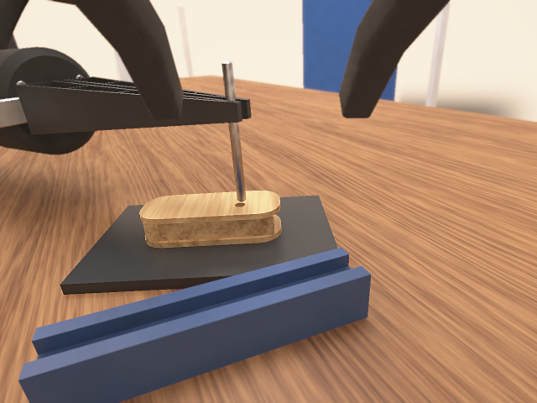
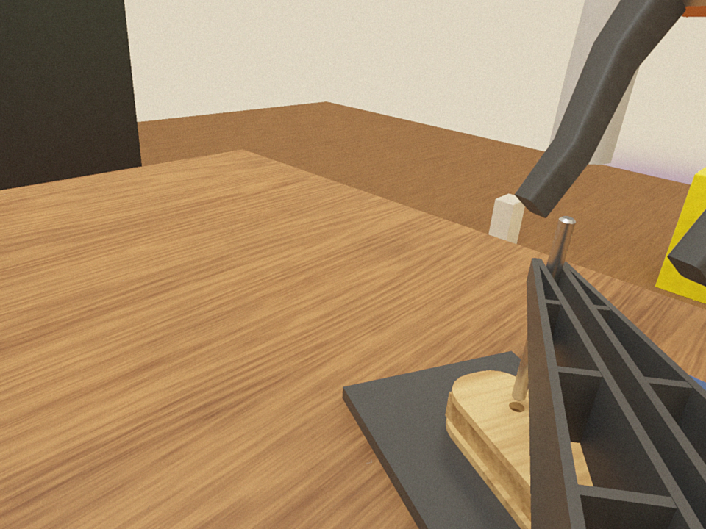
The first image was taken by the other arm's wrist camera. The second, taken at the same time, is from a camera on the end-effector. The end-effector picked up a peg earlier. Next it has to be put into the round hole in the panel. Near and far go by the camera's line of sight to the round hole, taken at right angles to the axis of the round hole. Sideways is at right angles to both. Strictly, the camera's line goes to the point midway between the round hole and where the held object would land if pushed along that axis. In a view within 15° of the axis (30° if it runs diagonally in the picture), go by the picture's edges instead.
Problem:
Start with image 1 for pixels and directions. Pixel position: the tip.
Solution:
(241, 200)
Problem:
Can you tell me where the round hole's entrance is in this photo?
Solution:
(240, 204)
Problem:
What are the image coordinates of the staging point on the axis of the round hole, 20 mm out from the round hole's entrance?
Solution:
(236, 165)
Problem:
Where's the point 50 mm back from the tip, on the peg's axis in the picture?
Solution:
(230, 90)
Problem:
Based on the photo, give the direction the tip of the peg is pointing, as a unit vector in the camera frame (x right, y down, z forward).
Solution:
[0.06, 0.90, 0.43]
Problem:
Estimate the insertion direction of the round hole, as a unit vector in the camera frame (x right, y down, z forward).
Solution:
[0.05, 0.91, 0.41]
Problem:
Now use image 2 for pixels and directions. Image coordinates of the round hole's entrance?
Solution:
(516, 407)
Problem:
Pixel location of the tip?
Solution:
(518, 398)
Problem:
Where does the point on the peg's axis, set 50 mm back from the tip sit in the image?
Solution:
(557, 256)
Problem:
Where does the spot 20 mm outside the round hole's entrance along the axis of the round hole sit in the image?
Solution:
(529, 355)
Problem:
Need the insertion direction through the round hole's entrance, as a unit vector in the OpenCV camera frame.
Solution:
[-0.07, 0.90, 0.44]
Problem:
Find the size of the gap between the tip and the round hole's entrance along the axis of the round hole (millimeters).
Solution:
3 mm
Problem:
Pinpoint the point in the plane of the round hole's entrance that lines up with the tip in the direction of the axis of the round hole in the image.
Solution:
(516, 404)
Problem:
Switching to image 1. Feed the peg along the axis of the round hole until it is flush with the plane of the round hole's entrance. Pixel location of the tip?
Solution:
(242, 205)
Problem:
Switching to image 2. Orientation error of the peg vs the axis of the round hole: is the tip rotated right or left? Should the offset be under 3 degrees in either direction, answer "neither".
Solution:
neither
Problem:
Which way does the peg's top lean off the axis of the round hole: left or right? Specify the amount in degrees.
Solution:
right, 1 degree
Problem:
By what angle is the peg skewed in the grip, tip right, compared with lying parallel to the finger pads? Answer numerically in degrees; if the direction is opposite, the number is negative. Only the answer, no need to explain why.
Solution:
-1
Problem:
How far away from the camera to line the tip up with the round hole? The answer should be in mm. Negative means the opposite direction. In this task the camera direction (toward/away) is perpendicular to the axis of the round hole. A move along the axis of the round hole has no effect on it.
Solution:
-1
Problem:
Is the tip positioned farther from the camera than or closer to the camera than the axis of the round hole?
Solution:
farther
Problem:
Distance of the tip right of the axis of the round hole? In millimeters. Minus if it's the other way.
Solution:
0
